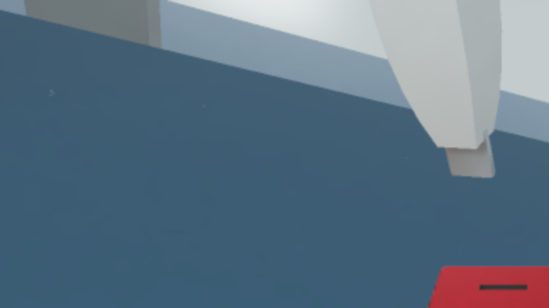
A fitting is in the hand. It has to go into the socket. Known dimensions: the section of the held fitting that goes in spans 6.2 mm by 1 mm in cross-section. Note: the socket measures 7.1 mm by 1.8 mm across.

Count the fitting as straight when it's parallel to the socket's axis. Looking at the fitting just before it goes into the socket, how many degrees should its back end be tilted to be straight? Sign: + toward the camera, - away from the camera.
-8.6°

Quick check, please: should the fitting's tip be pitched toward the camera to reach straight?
Yes

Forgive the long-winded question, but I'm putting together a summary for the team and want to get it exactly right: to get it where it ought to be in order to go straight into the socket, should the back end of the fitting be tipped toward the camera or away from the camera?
Away

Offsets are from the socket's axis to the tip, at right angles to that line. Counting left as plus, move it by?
-3.2 mm

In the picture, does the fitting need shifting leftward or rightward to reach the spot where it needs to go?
It needs shifting rightward.

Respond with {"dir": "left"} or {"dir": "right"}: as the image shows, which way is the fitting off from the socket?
{"dir": "left"}

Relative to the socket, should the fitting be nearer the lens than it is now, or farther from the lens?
Nearer

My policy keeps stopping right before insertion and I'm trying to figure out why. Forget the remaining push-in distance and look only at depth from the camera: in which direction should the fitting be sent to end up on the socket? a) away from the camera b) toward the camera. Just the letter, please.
b

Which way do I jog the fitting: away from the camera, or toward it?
toward

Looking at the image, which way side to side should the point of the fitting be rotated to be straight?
Left

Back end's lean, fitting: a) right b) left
b

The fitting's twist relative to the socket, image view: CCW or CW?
CW
